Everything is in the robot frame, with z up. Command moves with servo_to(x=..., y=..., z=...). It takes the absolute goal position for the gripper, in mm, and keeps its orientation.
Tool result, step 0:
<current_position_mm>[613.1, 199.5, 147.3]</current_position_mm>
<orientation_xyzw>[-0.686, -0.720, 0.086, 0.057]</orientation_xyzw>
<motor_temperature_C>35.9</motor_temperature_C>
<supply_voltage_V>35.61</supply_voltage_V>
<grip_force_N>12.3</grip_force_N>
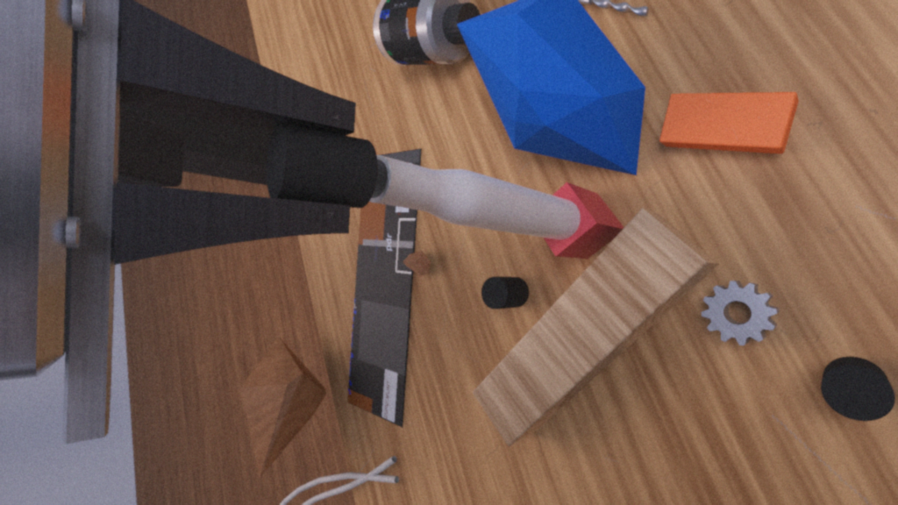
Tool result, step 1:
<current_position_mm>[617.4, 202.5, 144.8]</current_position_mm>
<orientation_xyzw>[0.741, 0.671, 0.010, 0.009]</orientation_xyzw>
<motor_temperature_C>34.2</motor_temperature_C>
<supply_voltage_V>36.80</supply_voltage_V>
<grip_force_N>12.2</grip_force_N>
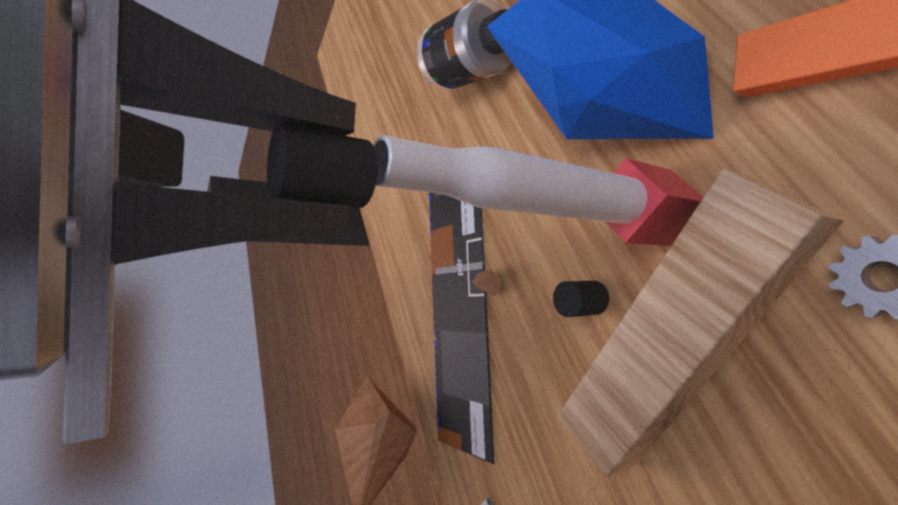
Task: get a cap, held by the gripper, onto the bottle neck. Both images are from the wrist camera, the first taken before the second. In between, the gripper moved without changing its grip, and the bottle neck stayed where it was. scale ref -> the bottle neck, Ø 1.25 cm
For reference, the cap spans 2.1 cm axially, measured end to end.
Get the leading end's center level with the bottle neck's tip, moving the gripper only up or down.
servo_to(x=617.4, y=202.5, z=141.9)
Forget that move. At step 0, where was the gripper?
[613.1, 199.5, 147.3]
